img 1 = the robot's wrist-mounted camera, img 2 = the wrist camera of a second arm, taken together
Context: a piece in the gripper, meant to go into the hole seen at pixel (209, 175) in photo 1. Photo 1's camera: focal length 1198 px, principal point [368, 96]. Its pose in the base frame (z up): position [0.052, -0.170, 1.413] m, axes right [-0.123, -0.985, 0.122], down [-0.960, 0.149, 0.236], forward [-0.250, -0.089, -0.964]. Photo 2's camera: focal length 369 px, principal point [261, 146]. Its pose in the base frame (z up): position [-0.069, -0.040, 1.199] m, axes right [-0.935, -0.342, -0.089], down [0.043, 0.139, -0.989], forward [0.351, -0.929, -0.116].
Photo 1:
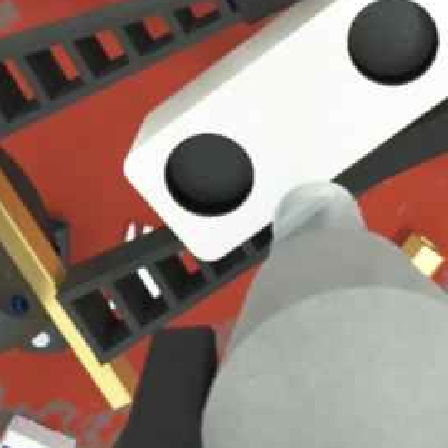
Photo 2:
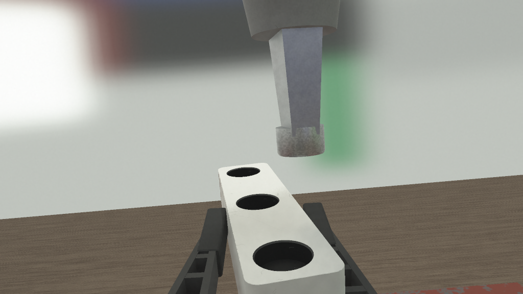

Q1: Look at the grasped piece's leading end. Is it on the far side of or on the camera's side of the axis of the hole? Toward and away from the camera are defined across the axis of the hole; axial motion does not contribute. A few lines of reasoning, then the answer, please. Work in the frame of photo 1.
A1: Photo 1: tip at [316, 221], hole at [209, 175]
Photo 2: tip at [301, 153], hole at [283, 254]
Let g be the gap along the axis, d the offset away from photo 1's camera, and s the offset to the right in photo 1
s ≈ 24.4 mm
In photo 1 it looks 3.9 mm out along the axis: 0.37 g + 0.92 d - 0.11 s = 3.9
In photo 2 it looks 37.1 mm out along the axis: 0.87 g - 0.27 d + 0.41 s = 37.1
Solving: g = 29.7 mm, d = -4.8 mm
Answer: Camera's side
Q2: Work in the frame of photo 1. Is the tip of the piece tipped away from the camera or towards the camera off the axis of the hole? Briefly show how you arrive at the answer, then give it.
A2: Tip at [316, 221]
50 mm back along its center line: [339, 326]
If it were straight, that would be at [315, 340]
The difference has a component of 15.7 px towards the camera
At about 5.39 px/mm, that's 15.7 / 5.39 = 2.9 mm
Its tail end leans asin(2.9 / 50) = 3° that way, so its tip points away from the camera
Answer: Away
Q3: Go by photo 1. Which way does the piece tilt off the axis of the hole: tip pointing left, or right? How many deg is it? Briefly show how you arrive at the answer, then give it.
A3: Tip at [316, 221]
50 mm back along its center line: [339, 326]
If it were straight, that would be at [315, 340]
The difference has a component of 22.2 px right
At about 5.98 px/mm, that's 22.2 / 5.98 = 3.7 mm
Its tail end leans asin(3.7 / 50) = 4° that way, so its tip points left
Answer: Left, 4°
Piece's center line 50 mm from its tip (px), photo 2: [292, 19]
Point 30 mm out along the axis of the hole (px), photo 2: [277, 170]
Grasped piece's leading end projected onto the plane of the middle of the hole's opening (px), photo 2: [304, 224]
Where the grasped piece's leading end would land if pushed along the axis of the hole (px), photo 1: [317, 169]
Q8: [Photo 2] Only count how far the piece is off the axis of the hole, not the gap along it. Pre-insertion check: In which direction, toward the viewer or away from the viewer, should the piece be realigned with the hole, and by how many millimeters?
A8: Toward the viewer, 23.3 mm
